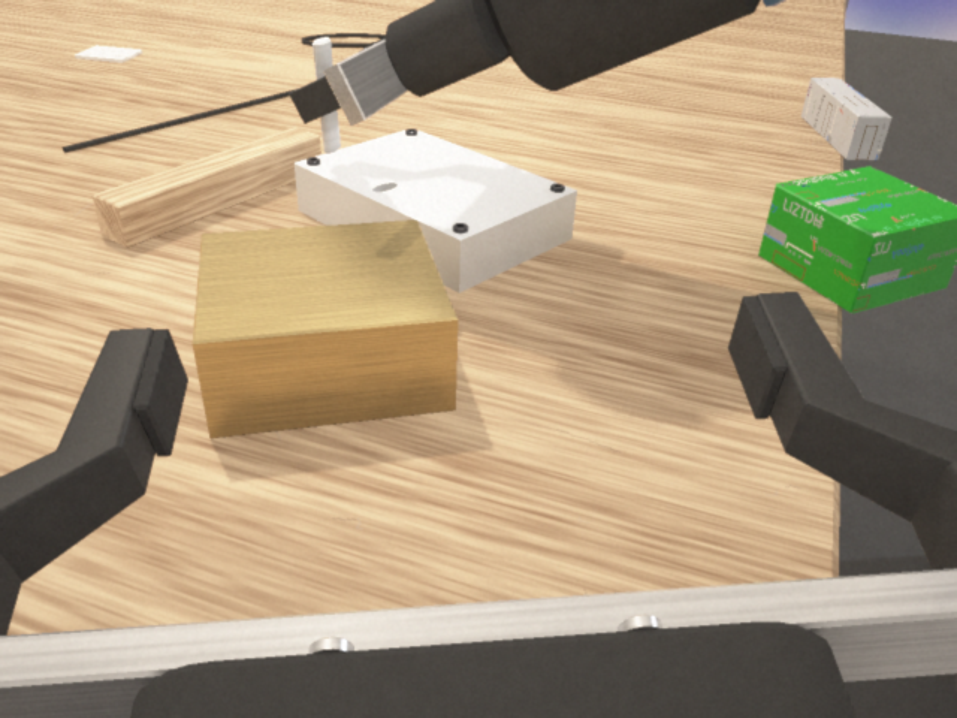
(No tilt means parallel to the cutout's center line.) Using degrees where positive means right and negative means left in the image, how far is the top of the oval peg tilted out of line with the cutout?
-2°
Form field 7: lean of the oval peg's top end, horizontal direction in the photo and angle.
Left, 2°
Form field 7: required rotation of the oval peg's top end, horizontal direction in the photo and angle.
Right, 2°
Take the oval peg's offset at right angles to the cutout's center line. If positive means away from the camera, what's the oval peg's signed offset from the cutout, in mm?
+23.1 mm
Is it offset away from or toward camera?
Away
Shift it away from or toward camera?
Toward
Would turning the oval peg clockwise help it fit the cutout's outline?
Yes.
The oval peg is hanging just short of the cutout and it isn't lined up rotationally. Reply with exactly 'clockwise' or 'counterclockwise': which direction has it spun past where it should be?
counterclockwise
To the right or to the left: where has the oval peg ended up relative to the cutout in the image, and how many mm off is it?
To the left, 19.6 mm
